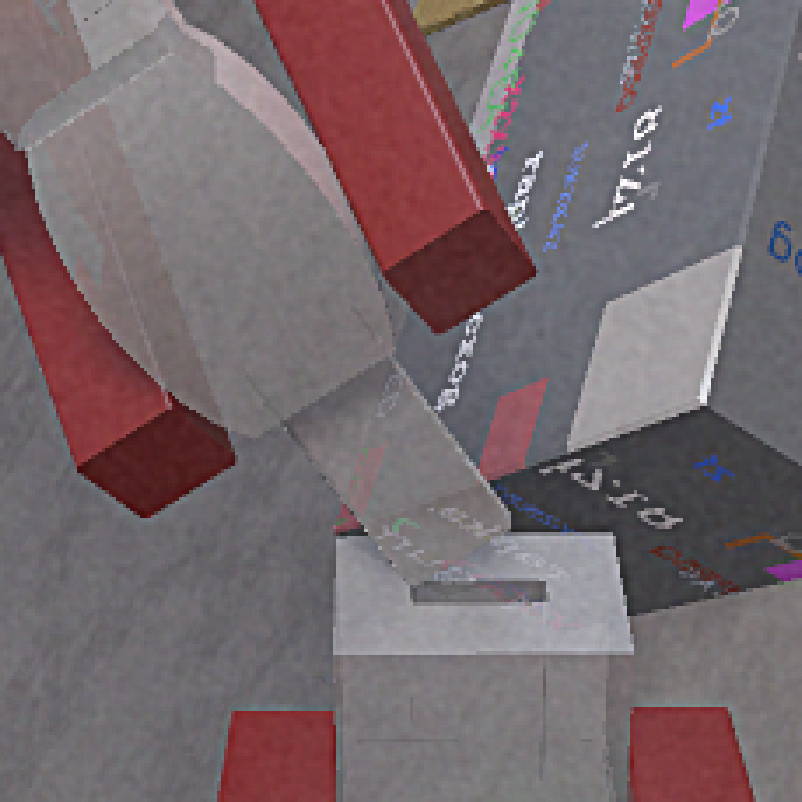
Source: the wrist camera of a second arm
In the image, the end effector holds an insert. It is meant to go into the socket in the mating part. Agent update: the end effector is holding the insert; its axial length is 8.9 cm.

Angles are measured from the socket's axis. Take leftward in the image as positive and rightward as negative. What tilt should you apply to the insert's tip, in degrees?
32°

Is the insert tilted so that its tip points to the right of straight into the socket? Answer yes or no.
yes

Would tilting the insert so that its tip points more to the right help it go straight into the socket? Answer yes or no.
no

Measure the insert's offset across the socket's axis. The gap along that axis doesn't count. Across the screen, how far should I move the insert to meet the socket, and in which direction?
1 mm to the right

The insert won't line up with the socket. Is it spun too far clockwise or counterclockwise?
It's spun 7° too far counterclockwise.

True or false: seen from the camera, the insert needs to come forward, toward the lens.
True
